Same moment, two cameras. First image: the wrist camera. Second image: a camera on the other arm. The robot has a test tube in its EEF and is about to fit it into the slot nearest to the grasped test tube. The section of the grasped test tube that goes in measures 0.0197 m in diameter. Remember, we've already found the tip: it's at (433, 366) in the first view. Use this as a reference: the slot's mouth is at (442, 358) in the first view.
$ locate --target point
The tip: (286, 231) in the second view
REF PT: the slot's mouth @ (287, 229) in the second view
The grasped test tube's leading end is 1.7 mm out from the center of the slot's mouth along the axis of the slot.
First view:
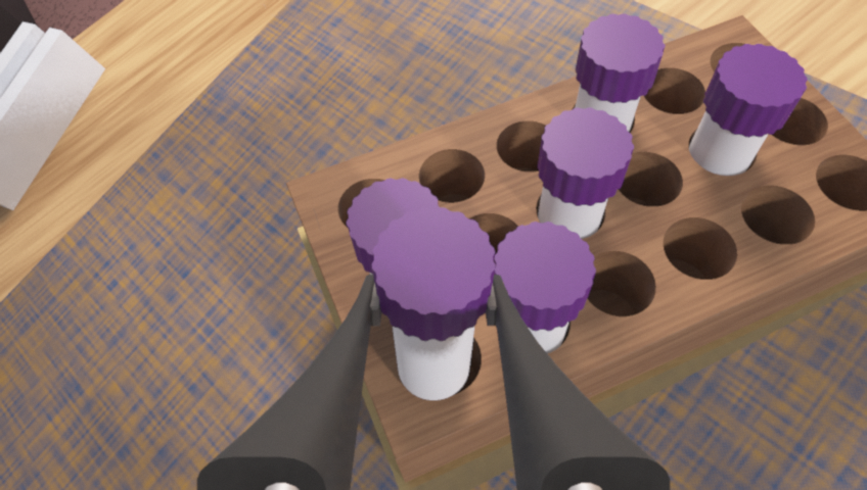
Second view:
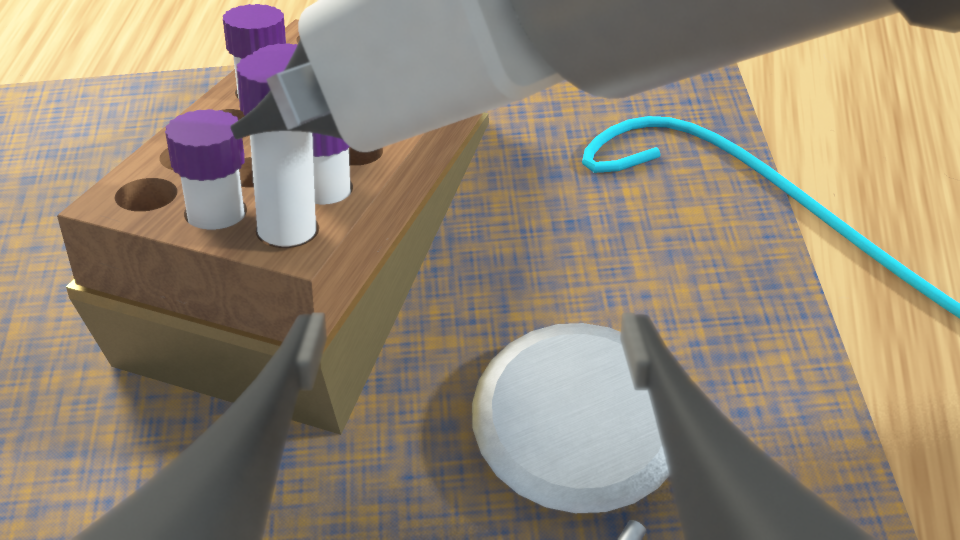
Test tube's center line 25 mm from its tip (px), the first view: (433, 330)
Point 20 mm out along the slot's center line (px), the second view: (283, 180)
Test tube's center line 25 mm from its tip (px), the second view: (283, 168)
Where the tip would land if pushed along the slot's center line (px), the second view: (287, 235)
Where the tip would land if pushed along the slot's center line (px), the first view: (433, 368)
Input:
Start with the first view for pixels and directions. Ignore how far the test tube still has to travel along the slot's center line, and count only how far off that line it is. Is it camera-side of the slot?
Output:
Yes.
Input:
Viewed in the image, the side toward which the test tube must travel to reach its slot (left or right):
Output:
Right
